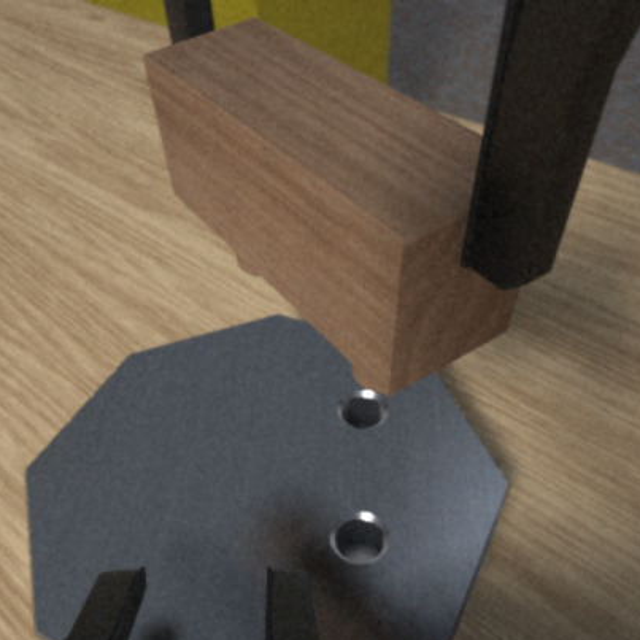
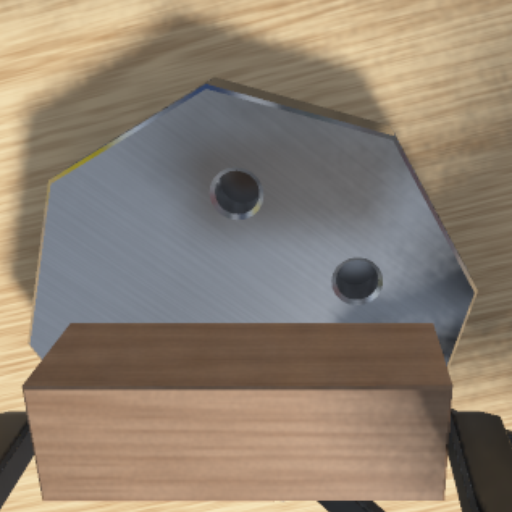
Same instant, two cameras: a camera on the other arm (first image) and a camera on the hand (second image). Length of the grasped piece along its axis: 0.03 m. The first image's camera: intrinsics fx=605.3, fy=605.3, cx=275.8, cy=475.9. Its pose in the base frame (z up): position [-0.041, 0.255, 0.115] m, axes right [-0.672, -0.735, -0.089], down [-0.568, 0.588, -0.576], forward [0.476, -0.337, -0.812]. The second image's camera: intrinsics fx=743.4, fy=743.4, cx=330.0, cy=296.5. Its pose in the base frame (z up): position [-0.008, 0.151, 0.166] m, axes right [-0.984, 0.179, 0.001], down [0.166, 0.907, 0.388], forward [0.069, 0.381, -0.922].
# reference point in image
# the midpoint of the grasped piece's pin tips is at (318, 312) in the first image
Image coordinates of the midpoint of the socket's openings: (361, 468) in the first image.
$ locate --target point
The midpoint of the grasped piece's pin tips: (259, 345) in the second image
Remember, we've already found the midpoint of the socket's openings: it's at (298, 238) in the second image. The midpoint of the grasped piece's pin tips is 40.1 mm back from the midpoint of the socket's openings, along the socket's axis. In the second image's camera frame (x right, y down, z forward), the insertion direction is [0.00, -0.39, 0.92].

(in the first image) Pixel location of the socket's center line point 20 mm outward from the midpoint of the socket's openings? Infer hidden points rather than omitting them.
(364, 403)
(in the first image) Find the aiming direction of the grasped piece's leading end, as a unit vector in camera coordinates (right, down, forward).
[0.08, 0.58, 0.81]
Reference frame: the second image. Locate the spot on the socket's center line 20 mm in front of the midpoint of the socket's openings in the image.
(294, 272)
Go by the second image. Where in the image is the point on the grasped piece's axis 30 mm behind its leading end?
(240, 446)
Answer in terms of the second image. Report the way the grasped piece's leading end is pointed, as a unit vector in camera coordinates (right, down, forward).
[0.00, -0.38, 0.92]
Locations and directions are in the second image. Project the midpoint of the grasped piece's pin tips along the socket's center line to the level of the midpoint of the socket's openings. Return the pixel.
(275, 263)
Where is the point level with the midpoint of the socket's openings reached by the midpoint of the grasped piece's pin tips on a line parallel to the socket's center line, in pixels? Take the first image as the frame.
(324, 465)
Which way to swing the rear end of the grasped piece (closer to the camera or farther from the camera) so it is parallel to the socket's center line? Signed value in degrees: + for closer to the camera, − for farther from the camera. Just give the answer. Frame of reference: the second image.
0
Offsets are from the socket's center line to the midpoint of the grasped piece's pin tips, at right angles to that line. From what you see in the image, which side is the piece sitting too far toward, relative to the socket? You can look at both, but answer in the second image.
The left
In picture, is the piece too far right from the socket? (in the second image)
No
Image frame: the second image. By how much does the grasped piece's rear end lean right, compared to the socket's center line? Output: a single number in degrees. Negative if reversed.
0
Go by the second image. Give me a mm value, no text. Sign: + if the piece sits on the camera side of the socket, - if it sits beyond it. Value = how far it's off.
-6
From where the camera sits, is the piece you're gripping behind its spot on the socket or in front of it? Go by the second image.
Behind
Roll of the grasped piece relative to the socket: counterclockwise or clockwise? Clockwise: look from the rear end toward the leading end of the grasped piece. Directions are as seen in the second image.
Counterclockwise
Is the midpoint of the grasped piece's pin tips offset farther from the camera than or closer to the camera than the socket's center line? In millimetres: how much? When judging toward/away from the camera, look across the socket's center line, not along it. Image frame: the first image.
Farther, 1 mm
